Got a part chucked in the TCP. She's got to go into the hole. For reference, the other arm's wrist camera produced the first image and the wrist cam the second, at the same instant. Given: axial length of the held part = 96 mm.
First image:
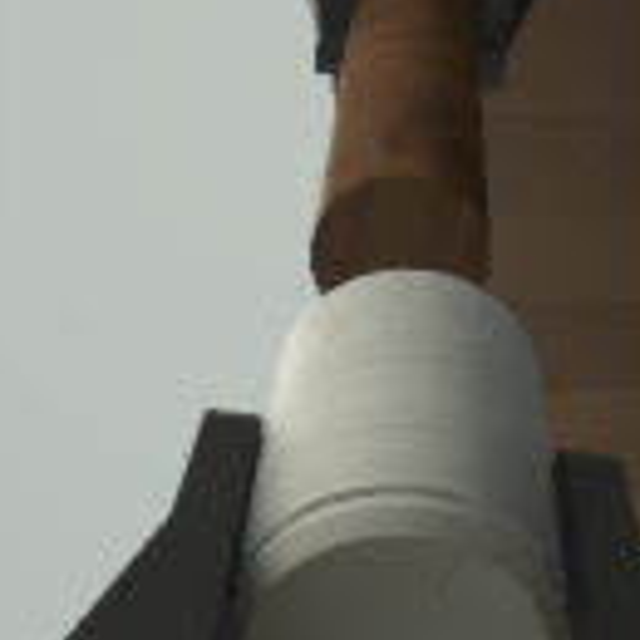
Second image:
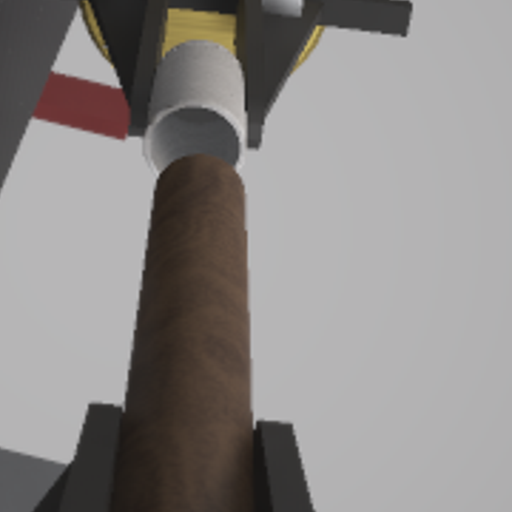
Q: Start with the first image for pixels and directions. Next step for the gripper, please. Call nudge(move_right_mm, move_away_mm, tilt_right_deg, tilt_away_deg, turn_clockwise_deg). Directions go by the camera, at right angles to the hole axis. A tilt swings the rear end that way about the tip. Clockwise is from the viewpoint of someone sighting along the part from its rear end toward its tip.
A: nudge(1.2, 1.9, 0, 2, 0)
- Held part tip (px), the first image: (400, 258)
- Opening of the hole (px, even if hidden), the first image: (408, 389)
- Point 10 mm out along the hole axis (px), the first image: (410, 336)
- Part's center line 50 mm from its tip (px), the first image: (409, 87)
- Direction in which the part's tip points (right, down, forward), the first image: [-0.08, 0.32, -0.94]
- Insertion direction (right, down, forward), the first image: [-0.08, 0.29, -0.95]
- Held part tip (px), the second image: (199, 195)
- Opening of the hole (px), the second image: (194, 148)
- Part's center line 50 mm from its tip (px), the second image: (190, 361)
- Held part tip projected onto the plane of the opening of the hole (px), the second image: (202, 141)
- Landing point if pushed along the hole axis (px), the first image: (393, 367)
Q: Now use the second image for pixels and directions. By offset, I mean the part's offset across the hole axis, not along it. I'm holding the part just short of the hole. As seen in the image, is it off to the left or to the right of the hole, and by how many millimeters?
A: To the right, 1.5 mm
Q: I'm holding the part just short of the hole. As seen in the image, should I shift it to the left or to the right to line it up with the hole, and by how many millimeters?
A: To the left, 1.5 mm
